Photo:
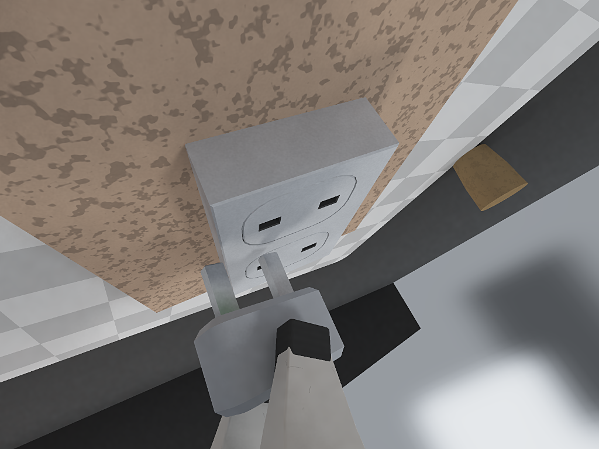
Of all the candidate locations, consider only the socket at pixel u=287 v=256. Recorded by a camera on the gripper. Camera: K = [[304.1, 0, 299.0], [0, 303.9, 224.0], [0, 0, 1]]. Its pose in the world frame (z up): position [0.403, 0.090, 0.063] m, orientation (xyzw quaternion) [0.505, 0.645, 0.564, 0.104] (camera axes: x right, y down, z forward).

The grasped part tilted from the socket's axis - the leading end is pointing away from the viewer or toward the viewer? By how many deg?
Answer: toward, 1°

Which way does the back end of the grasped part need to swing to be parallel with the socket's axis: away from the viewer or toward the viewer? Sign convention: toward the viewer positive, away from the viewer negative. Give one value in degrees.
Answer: 1

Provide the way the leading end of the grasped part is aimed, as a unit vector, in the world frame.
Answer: [-0.04, 0.02, -1.00]

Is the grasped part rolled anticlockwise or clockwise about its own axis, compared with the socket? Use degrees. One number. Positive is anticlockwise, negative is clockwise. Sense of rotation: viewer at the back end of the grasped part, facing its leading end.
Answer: -27

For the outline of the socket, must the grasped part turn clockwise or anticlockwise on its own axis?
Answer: anticlockwise

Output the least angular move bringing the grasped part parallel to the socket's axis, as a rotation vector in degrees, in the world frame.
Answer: [-1, -2, 0]

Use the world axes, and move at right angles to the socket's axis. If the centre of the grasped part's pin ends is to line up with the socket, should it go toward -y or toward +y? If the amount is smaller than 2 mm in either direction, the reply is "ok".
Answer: +y

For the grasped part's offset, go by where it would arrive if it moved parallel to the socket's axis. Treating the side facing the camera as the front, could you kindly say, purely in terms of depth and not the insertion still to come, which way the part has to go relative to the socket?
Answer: Toward the back

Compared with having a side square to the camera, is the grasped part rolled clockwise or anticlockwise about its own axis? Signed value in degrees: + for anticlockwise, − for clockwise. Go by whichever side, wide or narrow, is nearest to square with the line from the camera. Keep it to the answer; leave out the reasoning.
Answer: -32

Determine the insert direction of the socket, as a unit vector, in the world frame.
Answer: [0.00, 0.00, -1.00]

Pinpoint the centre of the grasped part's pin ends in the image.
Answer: (241, 260)

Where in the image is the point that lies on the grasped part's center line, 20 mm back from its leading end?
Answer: (262, 315)

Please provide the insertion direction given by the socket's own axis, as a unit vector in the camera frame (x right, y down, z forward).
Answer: [-0.43, -0.83, 0.34]

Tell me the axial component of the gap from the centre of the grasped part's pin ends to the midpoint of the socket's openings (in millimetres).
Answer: 3.4 mm

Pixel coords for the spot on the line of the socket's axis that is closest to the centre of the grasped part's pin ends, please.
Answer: (290, 262)

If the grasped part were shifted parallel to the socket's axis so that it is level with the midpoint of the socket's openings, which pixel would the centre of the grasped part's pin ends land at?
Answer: (237, 251)

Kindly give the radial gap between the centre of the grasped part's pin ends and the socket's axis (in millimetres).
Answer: 36.9 mm

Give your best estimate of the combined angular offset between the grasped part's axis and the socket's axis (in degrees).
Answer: 2°
